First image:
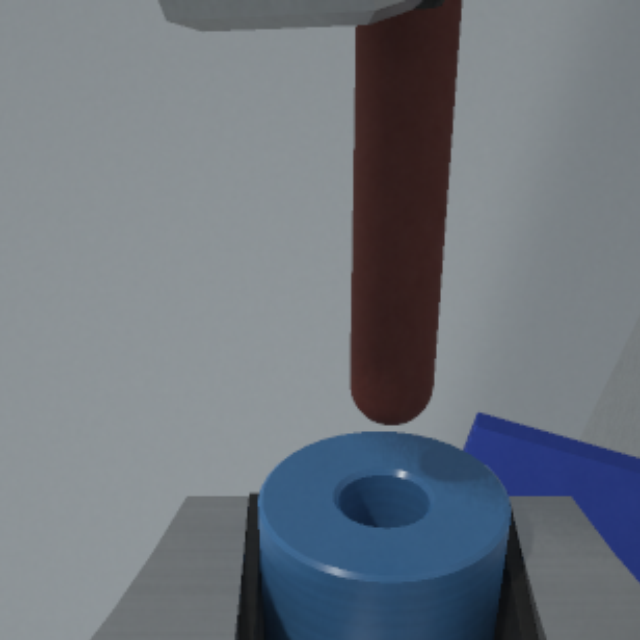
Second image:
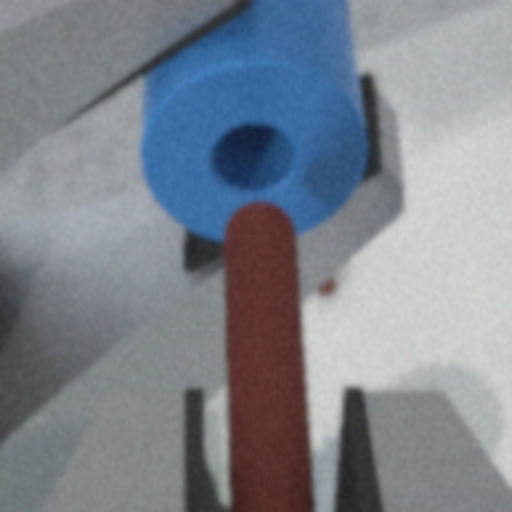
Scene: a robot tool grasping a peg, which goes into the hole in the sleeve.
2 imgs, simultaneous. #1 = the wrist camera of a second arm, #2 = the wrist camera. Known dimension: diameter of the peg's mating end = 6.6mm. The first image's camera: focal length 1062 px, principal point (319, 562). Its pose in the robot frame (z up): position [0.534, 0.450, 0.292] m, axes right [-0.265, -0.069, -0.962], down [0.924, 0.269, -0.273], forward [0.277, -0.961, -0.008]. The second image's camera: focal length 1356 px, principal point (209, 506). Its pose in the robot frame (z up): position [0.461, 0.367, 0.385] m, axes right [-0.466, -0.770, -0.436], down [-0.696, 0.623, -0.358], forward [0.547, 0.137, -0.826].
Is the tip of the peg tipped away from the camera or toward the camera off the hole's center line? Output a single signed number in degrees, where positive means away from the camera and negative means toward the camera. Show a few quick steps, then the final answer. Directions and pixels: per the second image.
If it were straight, the peg would be seen about 40° from end-on
It's seen about 40° from end-on
Its back end leans 40 - 40 = 0°
=> 0
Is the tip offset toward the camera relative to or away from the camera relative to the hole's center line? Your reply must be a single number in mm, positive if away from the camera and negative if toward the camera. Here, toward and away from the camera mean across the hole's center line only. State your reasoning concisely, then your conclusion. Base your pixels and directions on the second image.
The second image: tip at (259, 214), hole at (254, 160)
The first image: tip at (390, 418), hole at (384, 496)
Let g be the gap along the axis, d the offset away from the second image's camera, and s the offset to the right in the second image
s ≈ 0.2 mm
In the second image it looks 4.8 mm out along the axis: 0.62 g + 0.79 d = 4.8
In the first image it looks 6.3 mm out along the axis: 0.81 g - 0.28 d + 0.51 s = 6.3
Solving: g = 7.7 mm, d = 0.1 mm
=> 0.1
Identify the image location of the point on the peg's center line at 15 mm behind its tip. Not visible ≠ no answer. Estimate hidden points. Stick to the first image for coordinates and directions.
(398, 239)
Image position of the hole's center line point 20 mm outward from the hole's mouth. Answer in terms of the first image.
(394, 275)
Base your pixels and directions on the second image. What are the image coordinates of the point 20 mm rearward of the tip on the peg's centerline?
(266, 374)
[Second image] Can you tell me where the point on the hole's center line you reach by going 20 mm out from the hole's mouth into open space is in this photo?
(261, 308)
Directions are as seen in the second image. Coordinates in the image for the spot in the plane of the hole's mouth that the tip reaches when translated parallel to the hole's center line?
(256, 161)
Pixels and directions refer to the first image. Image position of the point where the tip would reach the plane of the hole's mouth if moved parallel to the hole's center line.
(386, 496)
